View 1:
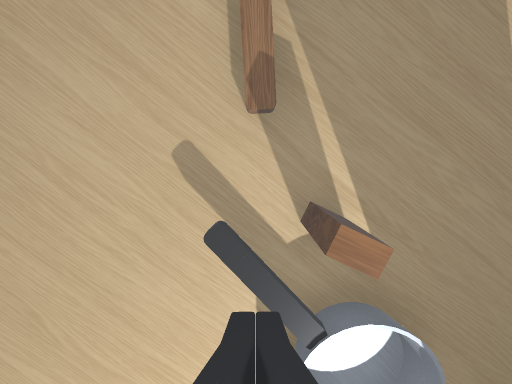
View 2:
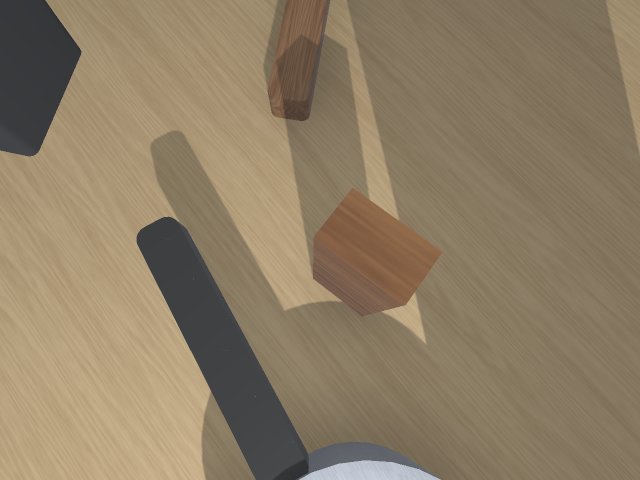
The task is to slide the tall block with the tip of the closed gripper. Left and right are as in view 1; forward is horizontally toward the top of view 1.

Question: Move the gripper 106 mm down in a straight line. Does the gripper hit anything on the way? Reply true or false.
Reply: false
